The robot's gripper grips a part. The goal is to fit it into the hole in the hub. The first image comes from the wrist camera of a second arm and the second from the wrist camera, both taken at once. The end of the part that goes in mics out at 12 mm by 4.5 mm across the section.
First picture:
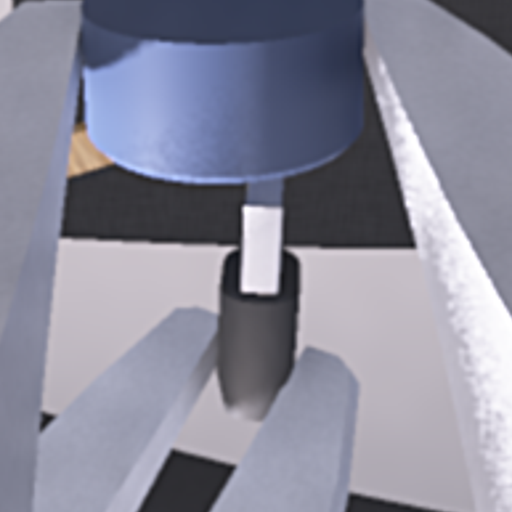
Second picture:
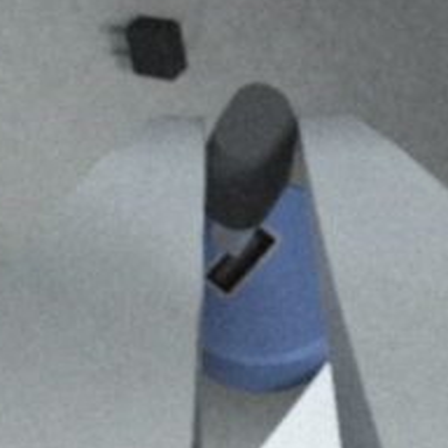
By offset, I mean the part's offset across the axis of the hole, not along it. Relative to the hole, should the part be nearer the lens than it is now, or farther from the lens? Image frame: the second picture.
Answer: Nearer
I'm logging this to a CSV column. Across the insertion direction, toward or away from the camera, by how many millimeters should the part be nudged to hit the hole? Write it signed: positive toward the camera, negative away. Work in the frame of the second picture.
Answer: 3
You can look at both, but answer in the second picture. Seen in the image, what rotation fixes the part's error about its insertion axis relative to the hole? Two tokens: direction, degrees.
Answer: clockwise 10
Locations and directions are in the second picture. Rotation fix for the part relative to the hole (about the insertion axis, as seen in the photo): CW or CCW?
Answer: CW
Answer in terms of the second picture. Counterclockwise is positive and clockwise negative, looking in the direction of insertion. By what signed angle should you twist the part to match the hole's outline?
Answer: -10°
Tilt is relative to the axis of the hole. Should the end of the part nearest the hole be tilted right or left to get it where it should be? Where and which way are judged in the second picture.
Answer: right
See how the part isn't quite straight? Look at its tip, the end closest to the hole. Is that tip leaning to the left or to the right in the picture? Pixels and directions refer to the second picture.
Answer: Left
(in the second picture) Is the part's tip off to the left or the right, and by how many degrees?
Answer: The left, 3°
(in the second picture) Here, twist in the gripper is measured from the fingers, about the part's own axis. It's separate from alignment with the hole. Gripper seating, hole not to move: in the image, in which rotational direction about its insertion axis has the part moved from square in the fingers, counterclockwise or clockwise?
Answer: Clockwise
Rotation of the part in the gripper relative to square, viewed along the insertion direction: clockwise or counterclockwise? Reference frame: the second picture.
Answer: Clockwise
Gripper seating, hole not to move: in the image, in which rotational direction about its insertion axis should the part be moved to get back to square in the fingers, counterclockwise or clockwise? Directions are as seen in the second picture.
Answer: Counterclockwise
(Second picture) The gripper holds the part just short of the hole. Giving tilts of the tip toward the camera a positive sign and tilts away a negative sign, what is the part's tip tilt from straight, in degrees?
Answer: -2°
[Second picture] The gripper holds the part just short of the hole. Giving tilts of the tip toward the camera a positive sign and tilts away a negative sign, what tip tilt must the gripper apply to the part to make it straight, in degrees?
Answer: +2°
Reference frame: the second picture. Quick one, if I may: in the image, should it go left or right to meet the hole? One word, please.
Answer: left
